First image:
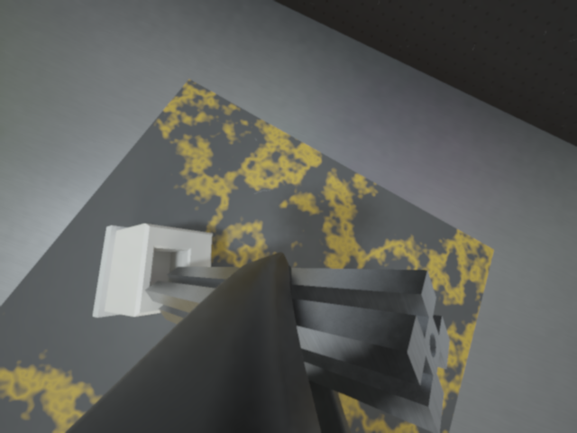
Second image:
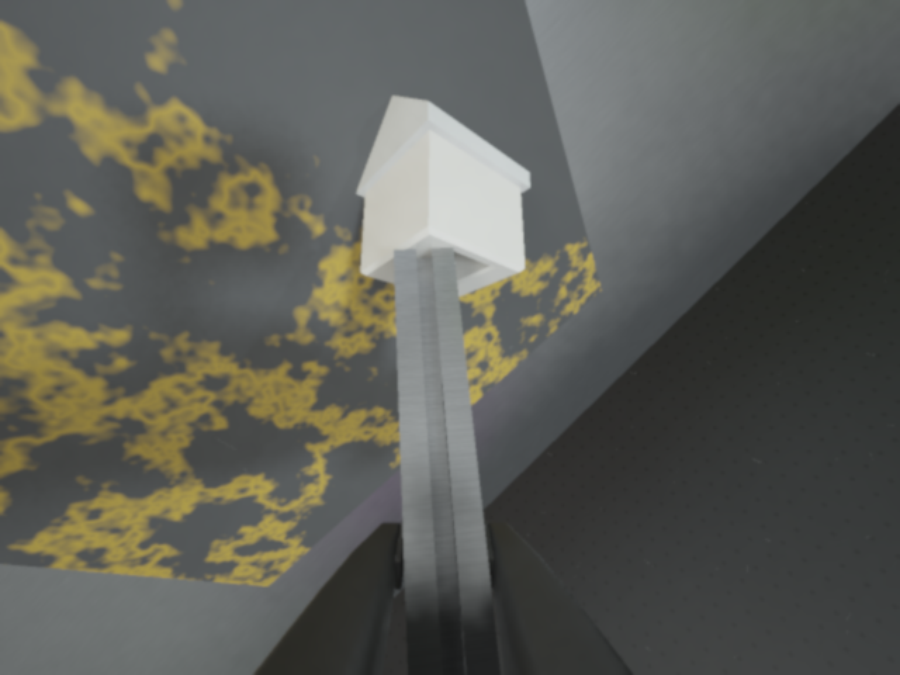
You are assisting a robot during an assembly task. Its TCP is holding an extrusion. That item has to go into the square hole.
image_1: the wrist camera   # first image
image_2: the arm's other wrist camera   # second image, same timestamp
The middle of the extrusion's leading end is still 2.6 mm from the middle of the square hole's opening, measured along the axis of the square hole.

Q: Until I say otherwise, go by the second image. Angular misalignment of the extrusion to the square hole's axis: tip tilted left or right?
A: Left
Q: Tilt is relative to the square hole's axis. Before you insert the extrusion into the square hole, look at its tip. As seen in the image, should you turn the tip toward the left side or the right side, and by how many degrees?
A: The right side, 5 degrees
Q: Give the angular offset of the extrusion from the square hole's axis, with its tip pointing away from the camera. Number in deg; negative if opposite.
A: 9
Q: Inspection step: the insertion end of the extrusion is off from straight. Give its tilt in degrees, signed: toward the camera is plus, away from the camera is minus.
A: -9°
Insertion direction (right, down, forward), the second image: [0.00, -0.97, 0.25]
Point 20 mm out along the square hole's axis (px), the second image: (453, 319)
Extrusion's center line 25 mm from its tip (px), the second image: (428, 328)
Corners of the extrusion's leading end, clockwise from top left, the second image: (393, 249), (453, 247), (450, 279), (398, 281)
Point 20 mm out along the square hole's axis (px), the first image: (193, 265)
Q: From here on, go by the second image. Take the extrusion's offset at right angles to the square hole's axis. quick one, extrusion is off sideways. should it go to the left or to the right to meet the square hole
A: to the right
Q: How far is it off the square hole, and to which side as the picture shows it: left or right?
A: 11 mm to the left
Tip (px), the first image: (172, 292)
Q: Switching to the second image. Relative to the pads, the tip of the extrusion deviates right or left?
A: Left
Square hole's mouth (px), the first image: (171, 266)
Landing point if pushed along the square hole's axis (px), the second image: (424, 259)
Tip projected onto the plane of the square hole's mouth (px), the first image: (169, 291)
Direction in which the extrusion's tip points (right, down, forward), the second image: [-0.09, -0.92, 0.39]
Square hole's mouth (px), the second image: (453, 269)
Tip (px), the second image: (424, 265)
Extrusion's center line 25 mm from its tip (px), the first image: (192, 296)
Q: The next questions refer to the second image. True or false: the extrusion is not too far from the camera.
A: True
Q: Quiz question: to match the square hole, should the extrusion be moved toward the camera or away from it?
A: Away from it
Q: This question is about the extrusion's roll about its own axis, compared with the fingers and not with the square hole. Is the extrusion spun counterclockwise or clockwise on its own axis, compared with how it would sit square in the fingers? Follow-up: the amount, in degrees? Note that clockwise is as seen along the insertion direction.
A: 2 degrees clockwise
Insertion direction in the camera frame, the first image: [-0.83, 0.14, 0.54]
